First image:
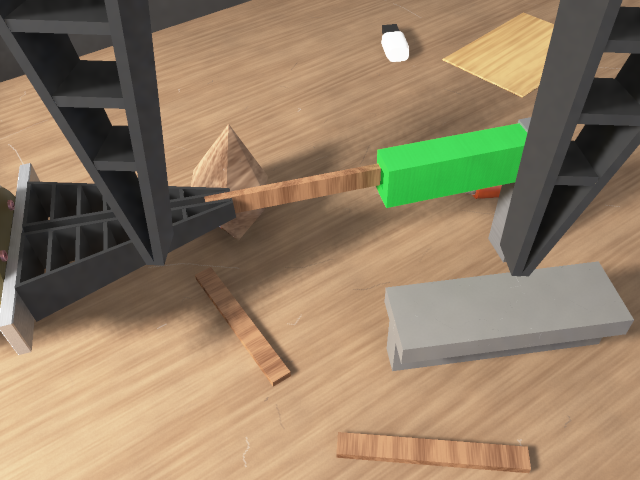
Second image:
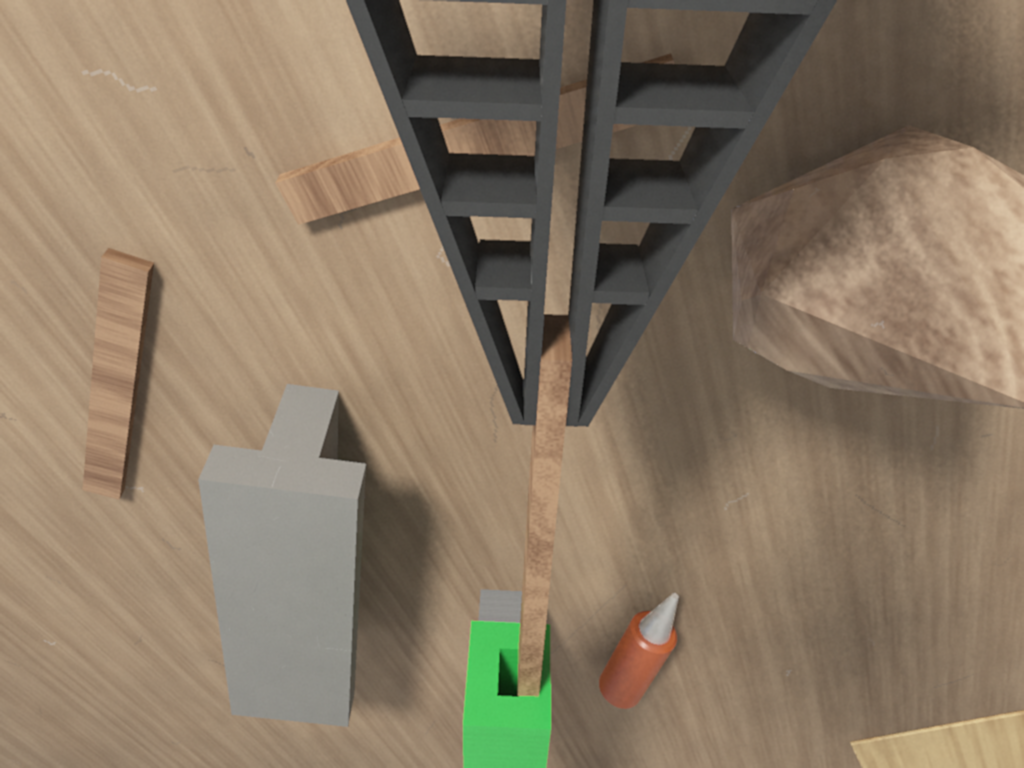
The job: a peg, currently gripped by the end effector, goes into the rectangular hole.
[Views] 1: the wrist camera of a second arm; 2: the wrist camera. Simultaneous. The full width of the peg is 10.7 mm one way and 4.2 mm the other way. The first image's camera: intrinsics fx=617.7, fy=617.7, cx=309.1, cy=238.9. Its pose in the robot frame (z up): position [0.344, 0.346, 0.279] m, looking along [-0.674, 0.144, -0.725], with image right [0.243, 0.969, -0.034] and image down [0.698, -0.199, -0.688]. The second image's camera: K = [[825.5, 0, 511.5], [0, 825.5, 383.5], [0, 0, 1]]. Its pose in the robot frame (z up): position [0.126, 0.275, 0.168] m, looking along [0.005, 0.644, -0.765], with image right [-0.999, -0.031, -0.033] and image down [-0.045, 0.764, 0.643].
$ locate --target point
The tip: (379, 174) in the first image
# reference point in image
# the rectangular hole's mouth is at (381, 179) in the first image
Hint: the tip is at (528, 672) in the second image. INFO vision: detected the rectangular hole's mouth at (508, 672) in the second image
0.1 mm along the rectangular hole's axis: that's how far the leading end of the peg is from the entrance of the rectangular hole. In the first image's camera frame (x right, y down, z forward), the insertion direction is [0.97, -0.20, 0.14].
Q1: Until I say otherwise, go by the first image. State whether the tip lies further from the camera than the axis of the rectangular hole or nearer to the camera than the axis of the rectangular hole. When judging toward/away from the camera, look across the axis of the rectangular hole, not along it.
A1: Further

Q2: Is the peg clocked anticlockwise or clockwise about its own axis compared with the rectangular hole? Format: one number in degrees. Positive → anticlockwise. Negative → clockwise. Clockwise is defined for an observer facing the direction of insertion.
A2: 1
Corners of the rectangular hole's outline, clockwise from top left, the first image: (381, 167), (384, 173), (382, 190), (380, 184)
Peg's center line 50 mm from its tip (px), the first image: (282, 193)
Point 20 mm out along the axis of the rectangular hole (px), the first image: (343, 186)
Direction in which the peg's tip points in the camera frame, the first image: [0.97, -0.20, 0.14]
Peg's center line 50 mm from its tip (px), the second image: (541, 513)
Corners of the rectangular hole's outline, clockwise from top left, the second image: (499, 648), (520, 649), (518, 697), (497, 696)
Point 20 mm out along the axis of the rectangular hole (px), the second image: (511, 616)
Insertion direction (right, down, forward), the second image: [-0.03, 0.76, 0.64]
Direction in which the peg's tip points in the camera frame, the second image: [-0.03, 0.76, 0.64]
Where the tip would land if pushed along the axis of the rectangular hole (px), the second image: (528, 672)
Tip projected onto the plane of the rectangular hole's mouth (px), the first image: (379, 174)
